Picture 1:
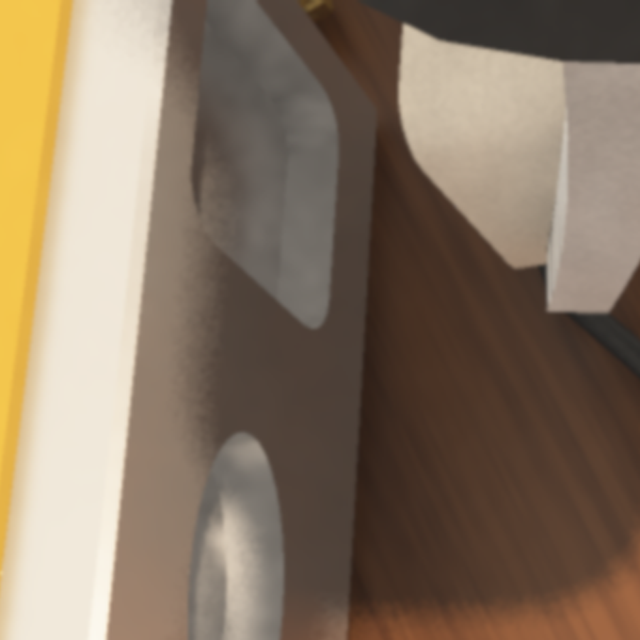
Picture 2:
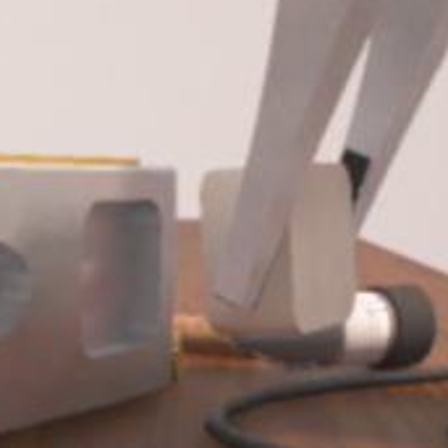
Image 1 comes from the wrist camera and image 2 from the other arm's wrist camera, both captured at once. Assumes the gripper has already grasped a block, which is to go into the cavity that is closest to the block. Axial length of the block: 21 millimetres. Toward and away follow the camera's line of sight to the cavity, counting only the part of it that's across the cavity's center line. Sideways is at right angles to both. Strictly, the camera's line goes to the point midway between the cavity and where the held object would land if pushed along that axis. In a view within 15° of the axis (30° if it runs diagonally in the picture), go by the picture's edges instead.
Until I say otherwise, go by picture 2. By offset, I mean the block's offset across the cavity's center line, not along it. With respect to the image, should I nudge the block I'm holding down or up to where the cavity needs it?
down
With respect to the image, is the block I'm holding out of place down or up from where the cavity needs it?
up
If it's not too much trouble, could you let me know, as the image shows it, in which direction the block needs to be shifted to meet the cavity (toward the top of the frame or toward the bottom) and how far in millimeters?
Toward the bottom of the frame, 7.7 mm
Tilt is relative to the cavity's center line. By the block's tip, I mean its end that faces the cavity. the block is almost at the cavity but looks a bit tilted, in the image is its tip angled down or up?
its tip is angled down.
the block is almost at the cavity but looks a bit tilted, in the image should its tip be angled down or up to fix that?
its tip should be angled up.
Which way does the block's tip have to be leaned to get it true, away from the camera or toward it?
Toward
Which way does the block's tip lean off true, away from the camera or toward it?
Away
